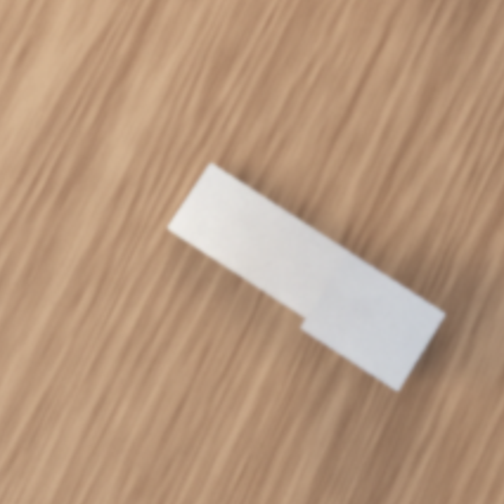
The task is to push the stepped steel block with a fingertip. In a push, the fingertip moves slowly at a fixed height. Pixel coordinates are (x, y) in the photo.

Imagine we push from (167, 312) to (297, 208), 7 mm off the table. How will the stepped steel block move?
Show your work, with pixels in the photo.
In the photo, it goes mostly right.
The center of mass is at (339, 293).
The push's line passes above the center of mass.
Pushing right, above the center of mass, turns it clockwise.
Answer: It slides, and turns clockwise by about 45° (seen from above).
